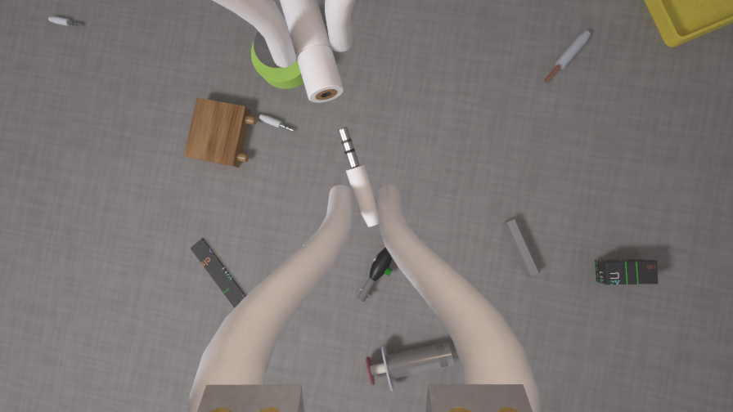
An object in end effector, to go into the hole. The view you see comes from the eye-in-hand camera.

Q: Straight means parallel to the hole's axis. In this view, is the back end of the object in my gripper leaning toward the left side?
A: No

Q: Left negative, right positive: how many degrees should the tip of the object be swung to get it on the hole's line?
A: 2°

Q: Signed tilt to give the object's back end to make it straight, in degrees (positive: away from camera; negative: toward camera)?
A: -17°

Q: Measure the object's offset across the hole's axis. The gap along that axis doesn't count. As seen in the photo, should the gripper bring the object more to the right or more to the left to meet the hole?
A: It should bring it more to the left.

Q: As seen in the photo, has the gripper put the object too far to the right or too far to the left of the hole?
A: It has put it too far to the right.

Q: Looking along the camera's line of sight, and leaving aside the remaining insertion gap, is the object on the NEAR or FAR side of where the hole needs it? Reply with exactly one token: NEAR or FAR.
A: NEAR
